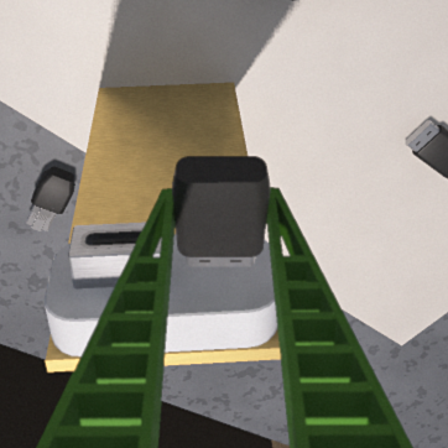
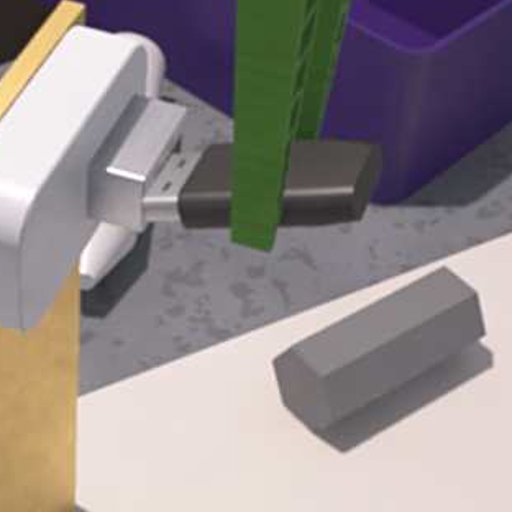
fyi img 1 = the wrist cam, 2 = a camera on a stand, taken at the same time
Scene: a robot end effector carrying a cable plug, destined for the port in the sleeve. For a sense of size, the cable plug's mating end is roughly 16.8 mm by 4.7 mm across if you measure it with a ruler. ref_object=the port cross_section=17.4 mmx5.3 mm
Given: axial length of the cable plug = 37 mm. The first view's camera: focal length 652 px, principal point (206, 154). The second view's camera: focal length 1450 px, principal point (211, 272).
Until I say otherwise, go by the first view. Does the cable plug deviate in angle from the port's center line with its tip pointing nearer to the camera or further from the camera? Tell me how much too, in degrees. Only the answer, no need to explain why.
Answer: 20° further

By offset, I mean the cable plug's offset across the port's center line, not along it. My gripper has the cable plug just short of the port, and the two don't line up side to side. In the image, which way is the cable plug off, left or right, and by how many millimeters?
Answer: Right, 25.7 mm

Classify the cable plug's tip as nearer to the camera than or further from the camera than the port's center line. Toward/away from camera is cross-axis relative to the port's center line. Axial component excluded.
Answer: nearer

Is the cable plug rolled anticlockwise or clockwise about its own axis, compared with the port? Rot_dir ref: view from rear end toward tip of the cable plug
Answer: clockwise
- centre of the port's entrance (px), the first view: (117, 238)
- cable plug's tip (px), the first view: (220, 258)
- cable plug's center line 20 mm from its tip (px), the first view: (220, 215)
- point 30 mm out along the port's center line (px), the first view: (105, 144)
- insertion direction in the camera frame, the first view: [0.02, 0.84, 0.54]
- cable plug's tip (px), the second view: (160, 187)
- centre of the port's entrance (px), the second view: (166, 169)
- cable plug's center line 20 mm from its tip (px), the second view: (268, 183)
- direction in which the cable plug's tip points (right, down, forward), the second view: [-0.92, 0.00, 0.40]
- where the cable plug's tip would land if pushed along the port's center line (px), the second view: (119, 175)
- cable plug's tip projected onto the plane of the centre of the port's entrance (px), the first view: (220, 281)

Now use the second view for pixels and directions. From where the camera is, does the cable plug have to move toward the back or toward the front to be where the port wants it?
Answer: back

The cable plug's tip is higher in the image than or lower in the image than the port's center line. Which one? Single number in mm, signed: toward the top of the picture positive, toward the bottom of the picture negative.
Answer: -3.3

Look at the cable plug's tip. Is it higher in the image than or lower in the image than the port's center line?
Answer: lower
